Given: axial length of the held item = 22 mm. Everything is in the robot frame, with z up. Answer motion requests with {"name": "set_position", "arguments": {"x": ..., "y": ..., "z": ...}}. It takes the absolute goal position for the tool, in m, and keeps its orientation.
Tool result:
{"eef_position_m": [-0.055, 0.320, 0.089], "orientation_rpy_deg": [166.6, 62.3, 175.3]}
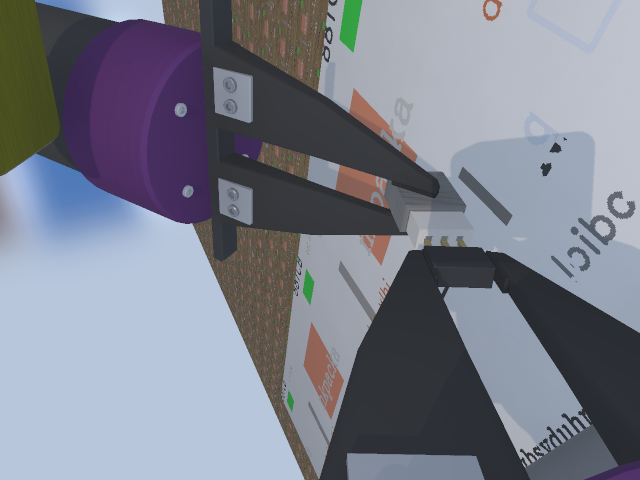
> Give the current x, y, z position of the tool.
[-0.055, 0.320, 0.089]
